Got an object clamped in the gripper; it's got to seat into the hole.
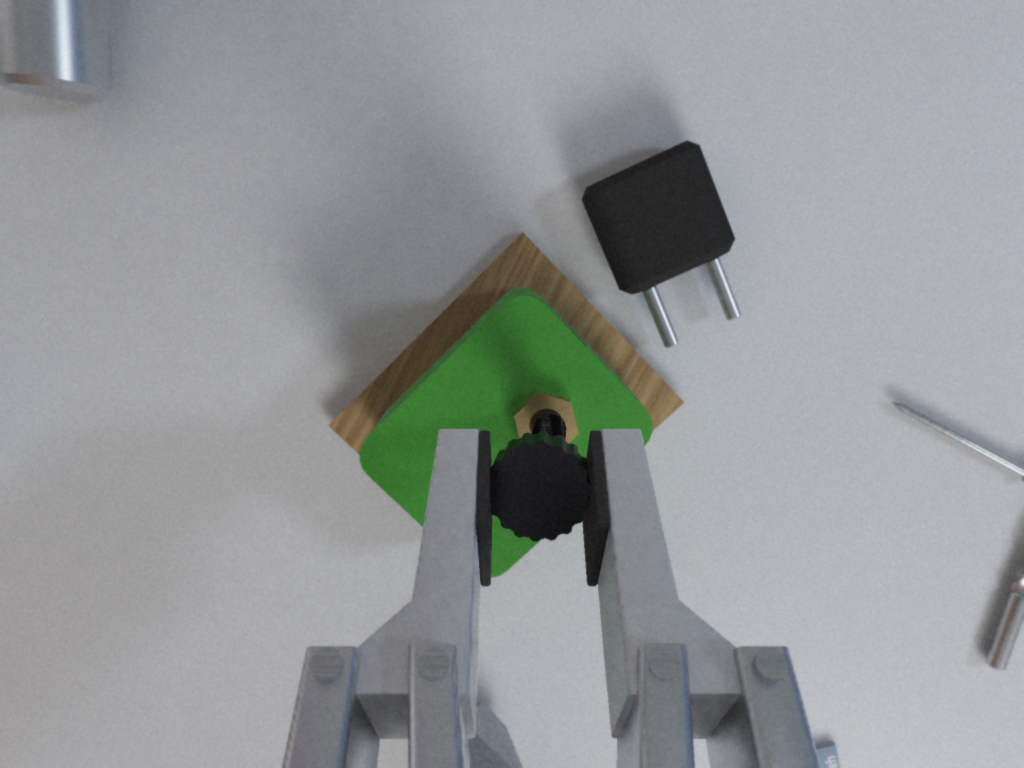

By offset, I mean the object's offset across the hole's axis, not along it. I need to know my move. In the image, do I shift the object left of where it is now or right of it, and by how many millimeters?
Left of it, 0.8 mm
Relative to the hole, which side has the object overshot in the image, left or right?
Right
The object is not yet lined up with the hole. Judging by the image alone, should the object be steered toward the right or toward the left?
Toward the left
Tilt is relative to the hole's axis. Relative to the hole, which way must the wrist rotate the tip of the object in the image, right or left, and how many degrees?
Left, 6 degrees
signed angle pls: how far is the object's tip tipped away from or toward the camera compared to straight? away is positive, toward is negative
+2°
